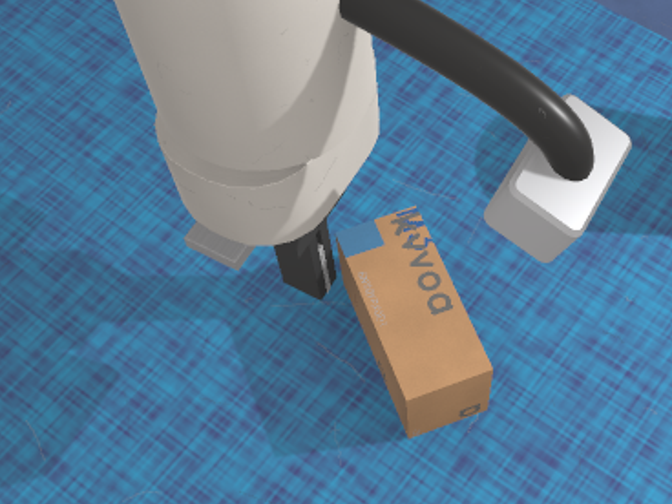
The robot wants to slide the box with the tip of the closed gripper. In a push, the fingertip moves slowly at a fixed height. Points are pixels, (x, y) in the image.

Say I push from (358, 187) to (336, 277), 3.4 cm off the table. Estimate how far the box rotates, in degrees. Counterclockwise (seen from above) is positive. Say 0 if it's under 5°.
27
